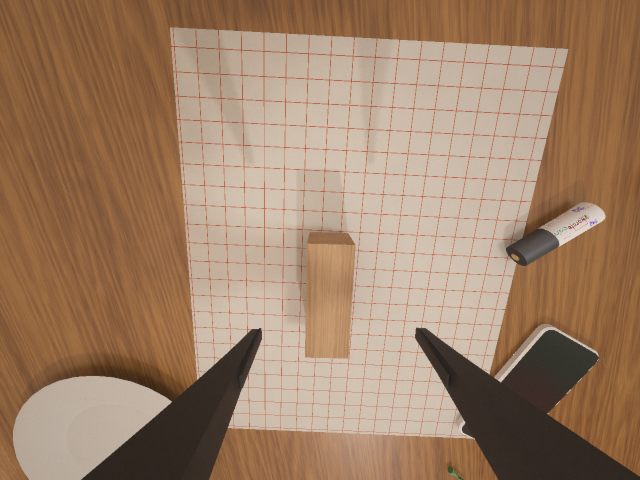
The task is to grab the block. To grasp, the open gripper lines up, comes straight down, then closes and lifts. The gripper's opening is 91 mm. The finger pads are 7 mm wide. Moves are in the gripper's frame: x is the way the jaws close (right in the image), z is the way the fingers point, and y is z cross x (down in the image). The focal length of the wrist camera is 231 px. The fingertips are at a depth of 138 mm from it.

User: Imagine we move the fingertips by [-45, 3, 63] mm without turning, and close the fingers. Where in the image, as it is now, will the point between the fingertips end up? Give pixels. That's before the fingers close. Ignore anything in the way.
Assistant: [281, 292]

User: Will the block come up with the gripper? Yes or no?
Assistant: No
